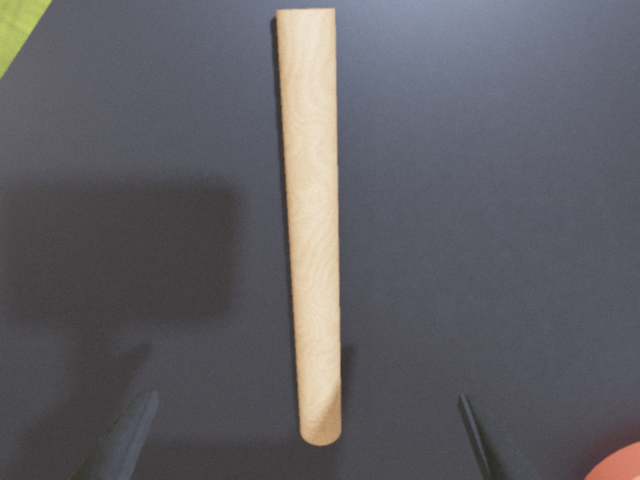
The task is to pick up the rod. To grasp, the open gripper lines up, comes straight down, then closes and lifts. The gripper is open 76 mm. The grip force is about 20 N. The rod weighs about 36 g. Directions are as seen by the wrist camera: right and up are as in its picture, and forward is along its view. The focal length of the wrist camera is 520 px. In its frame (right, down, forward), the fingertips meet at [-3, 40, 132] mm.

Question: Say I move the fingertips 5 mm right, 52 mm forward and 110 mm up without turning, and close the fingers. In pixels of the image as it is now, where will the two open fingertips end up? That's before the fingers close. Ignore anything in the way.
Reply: [217, 39] and [432, 43]

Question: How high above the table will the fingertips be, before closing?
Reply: 7 mm

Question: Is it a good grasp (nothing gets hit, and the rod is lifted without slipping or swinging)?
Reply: Yes.

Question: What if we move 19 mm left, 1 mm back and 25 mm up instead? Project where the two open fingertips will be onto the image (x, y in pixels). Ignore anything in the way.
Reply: [80, 295] and [382, 299]

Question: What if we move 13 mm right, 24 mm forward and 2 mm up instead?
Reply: [225, 364] and [479, 367]

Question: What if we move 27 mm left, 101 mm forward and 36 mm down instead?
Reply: [167, 408] and [337, 410]

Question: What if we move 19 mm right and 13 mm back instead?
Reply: [222, 412] and [552, 416]
